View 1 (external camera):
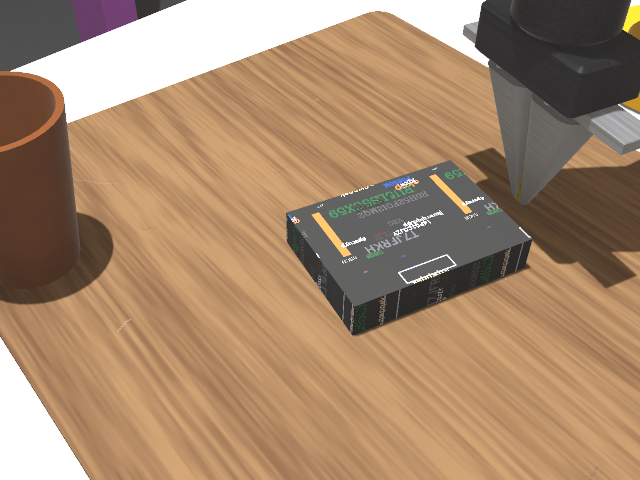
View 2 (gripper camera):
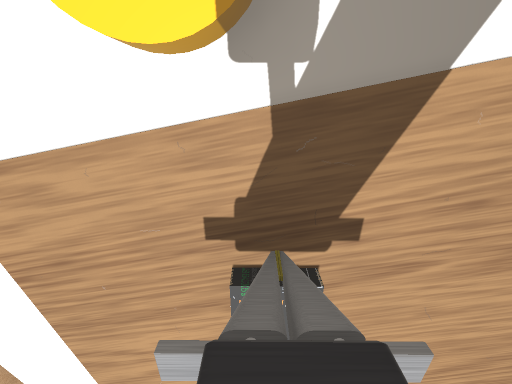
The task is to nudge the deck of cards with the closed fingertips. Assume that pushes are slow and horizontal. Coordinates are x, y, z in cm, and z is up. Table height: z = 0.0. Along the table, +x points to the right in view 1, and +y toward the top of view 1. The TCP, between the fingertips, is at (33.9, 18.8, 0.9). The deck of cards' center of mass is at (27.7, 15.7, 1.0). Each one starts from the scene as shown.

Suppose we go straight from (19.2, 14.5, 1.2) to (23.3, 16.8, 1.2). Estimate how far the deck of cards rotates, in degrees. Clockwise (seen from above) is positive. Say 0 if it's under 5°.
8

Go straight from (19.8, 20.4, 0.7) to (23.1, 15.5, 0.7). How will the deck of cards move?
It slides, and turns counterclockwise by about 15° (seen from above).

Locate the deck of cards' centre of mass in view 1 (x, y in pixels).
(405, 240)
